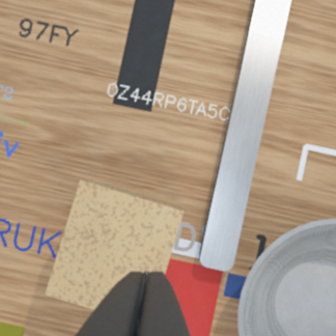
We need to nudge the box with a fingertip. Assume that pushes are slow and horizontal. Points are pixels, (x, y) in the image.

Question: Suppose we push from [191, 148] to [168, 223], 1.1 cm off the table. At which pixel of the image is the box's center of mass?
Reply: [122, 244]

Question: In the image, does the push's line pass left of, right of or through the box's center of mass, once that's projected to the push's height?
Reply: Right of it

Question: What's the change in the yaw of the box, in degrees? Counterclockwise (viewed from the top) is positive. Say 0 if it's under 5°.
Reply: -42
